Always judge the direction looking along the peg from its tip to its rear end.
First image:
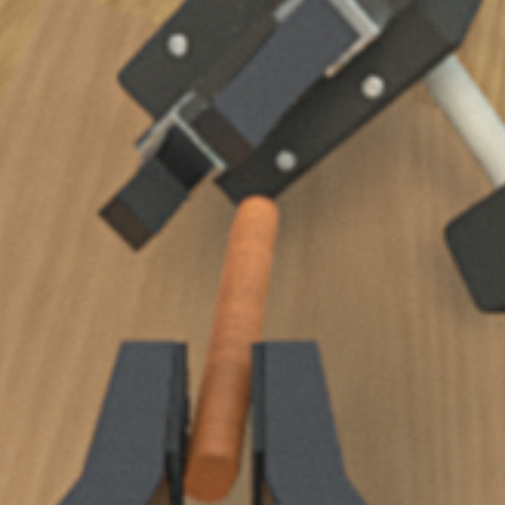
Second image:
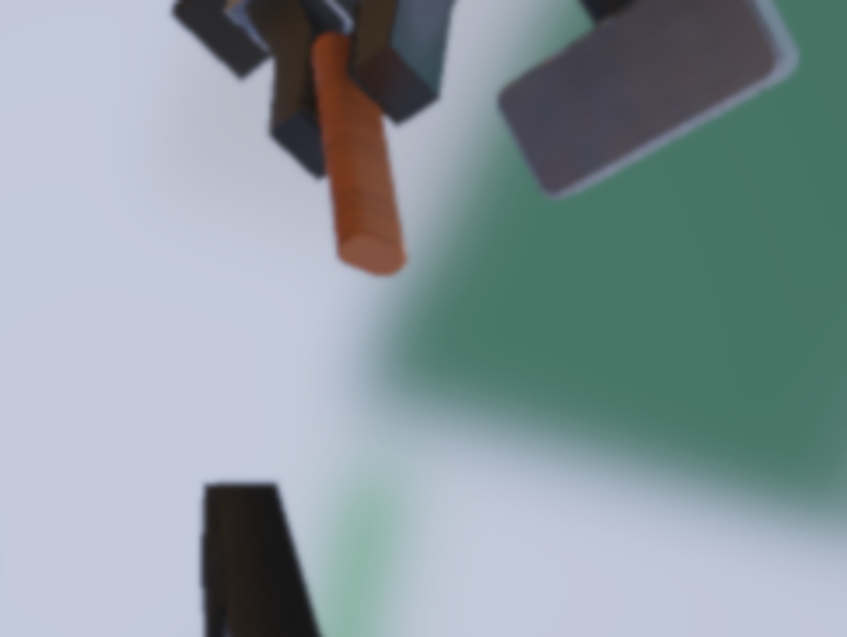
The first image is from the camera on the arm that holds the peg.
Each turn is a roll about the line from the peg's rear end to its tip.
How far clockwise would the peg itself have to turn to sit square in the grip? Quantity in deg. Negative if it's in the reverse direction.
16.7
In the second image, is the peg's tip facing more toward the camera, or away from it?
toward
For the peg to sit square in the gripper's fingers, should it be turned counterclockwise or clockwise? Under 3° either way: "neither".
clockwise
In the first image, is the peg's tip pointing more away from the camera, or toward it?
away
